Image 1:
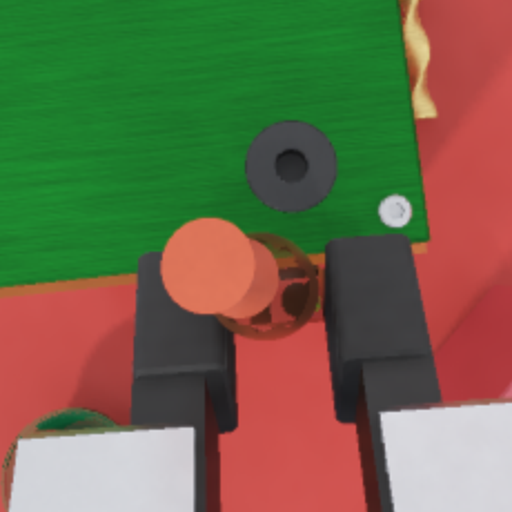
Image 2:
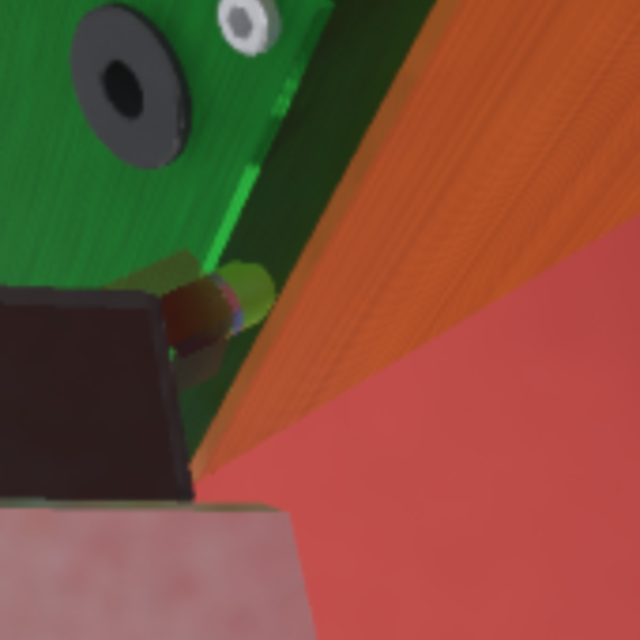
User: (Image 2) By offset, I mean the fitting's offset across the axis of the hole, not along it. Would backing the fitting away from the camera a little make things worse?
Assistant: No
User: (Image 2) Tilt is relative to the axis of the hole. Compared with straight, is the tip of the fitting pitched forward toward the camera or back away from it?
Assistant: The tip is pitched forward toward the camera.
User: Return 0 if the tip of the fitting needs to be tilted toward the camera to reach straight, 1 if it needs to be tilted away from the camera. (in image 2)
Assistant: 1
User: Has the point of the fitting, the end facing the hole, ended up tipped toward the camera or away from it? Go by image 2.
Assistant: Toward the camera
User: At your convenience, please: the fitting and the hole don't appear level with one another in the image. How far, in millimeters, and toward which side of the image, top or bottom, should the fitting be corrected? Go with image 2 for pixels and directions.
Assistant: Toward the top, 20 mm
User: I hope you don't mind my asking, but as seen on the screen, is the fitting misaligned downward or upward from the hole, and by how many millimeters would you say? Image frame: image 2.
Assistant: Downward, 20 mm
